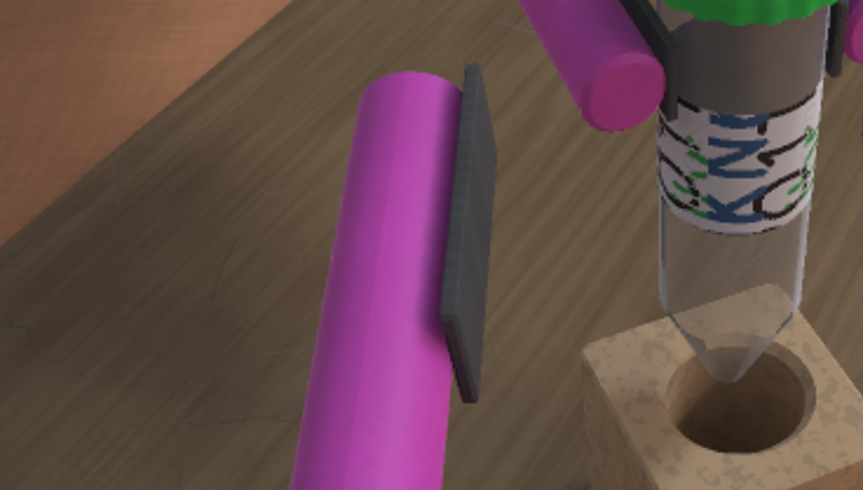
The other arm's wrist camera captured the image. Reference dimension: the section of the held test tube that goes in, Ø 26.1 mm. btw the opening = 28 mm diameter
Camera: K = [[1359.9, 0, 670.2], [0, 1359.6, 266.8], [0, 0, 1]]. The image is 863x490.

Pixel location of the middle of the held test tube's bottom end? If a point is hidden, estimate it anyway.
(726, 370)
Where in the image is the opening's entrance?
(735, 391)
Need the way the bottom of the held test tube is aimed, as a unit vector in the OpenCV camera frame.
[0.00, 0.68, 0.73]
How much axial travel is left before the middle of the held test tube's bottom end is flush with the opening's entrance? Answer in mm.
5 mm
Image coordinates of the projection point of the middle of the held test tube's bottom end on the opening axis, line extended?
(736, 376)
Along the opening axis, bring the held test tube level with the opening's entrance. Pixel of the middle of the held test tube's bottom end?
(725, 385)
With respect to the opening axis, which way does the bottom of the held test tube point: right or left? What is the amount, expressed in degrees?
0.2° left
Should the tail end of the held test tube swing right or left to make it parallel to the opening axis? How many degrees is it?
0.2° left
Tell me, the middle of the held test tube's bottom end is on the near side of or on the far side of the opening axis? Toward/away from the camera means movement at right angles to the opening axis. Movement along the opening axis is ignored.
far side
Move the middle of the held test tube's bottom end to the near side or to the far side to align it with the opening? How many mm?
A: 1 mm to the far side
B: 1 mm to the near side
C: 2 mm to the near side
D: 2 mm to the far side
C
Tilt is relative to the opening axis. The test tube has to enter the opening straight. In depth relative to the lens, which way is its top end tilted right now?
Toward the lens
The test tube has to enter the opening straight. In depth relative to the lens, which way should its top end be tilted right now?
Away from the lens
